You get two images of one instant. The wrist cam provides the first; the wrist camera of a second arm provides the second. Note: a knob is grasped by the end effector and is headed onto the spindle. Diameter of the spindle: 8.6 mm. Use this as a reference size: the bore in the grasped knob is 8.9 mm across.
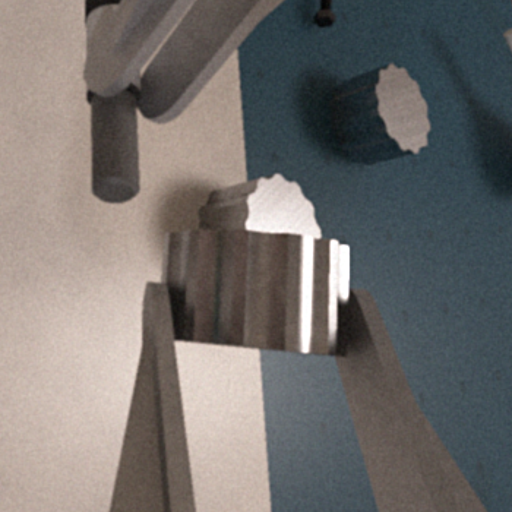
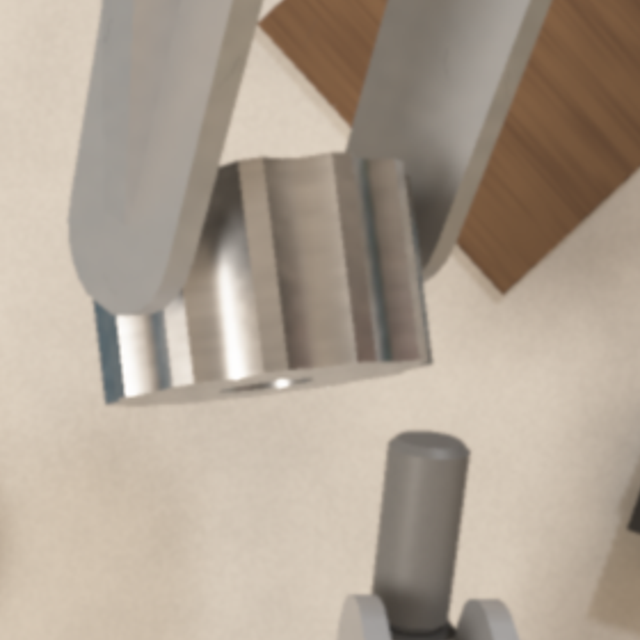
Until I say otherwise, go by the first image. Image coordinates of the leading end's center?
(252, 243)
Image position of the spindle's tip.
(115, 193)
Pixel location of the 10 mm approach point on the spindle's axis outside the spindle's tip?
(116, 244)
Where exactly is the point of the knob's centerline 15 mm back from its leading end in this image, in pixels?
(249, 331)
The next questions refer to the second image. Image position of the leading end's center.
(267, 385)
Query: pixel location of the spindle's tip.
(429, 439)
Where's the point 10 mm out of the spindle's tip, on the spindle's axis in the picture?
(440, 347)
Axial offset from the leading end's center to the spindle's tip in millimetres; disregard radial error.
8.4 mm
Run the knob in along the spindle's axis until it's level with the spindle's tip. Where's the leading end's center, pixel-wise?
(260, 470)
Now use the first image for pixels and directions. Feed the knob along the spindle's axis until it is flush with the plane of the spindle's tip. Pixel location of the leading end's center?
(247, 201)
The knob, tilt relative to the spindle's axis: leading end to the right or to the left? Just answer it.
Right
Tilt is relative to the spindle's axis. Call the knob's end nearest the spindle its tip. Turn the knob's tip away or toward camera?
away
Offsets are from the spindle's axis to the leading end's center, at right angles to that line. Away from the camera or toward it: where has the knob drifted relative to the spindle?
Away from it
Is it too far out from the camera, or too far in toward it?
Too far out from the camera, 5.6 mm.
